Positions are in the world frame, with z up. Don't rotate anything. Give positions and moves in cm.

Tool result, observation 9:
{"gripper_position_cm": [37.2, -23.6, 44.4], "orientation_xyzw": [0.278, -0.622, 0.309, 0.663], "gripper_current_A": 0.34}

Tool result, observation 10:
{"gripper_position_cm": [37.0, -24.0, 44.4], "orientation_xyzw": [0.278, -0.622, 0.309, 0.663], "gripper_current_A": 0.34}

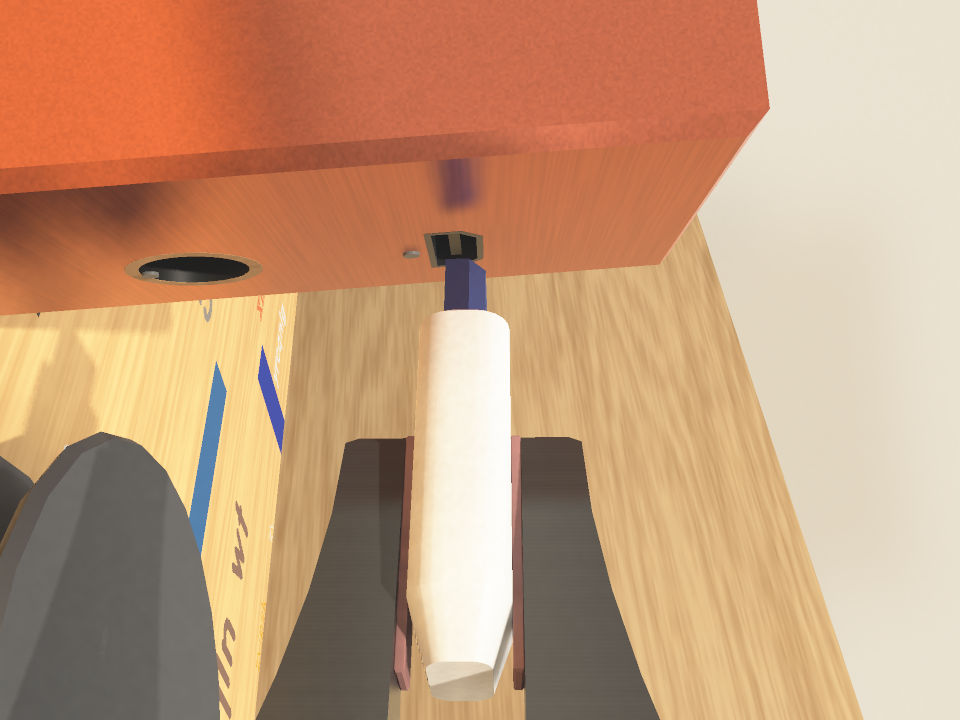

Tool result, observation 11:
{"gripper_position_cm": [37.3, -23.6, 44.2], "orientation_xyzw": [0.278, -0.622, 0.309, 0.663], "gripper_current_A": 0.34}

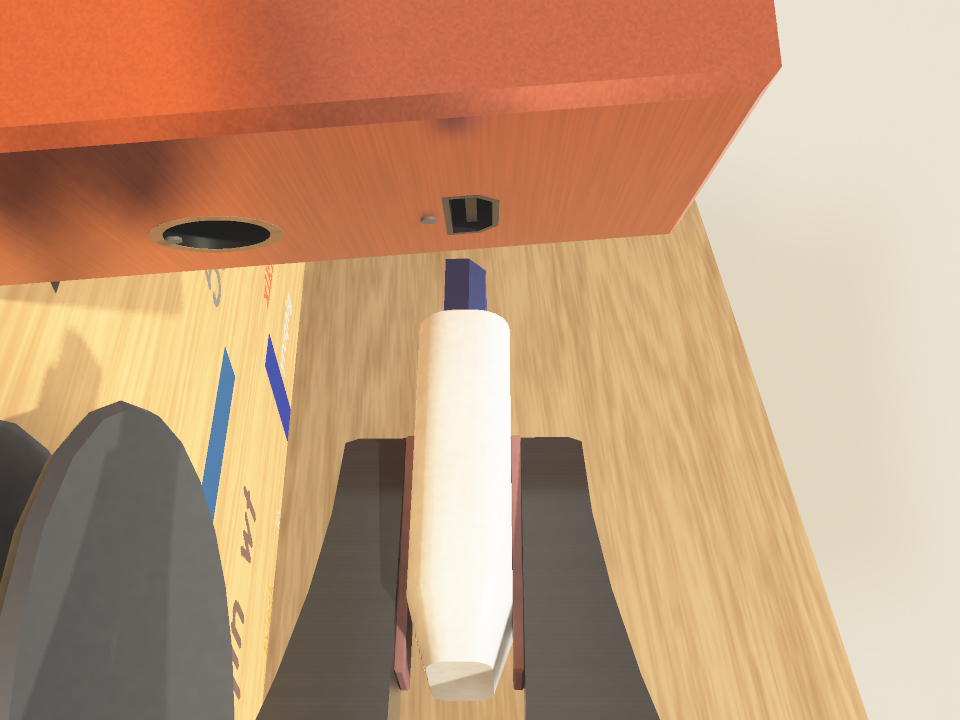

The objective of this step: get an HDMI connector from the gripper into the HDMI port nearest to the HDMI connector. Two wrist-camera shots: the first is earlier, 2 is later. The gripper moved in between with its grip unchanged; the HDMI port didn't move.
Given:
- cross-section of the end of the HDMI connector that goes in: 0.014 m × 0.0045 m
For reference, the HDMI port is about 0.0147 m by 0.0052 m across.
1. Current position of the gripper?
[37.3, -23.6, 44.2]
